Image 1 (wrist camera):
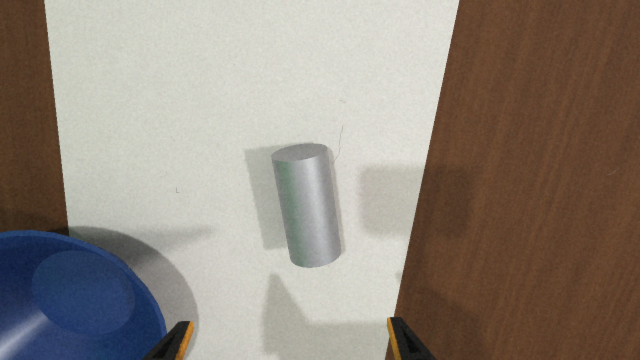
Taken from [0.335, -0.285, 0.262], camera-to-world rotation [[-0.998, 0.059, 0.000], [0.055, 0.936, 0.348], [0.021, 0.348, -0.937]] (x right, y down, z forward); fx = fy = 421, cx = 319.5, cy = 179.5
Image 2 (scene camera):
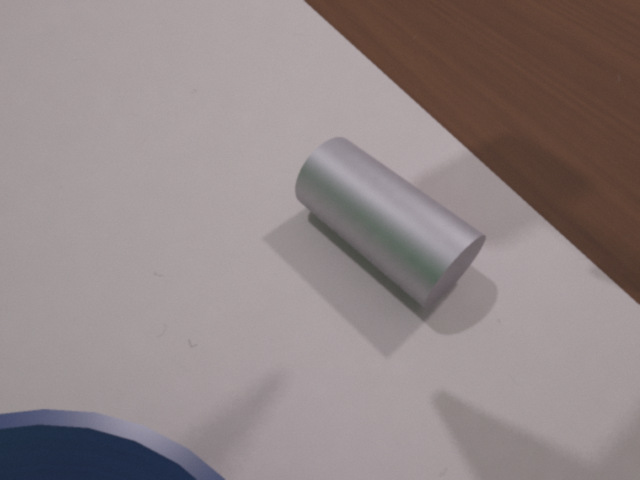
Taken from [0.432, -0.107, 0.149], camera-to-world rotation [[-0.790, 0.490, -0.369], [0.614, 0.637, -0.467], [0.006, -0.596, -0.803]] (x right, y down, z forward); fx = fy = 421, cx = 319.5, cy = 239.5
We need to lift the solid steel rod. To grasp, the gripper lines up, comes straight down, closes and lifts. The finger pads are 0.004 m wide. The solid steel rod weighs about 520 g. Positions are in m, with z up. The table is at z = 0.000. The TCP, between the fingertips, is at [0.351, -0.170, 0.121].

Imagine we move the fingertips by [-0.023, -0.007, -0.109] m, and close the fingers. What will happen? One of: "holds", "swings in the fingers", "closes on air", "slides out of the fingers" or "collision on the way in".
holds

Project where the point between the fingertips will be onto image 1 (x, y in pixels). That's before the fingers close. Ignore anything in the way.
[333, 198]

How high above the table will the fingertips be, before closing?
0.012 m

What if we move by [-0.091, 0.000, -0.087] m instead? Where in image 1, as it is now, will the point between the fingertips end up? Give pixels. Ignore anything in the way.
[446, 218]

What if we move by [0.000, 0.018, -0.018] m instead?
[295, 329]

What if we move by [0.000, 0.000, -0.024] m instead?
[292, 288]

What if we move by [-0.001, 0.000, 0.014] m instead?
[292, 347]
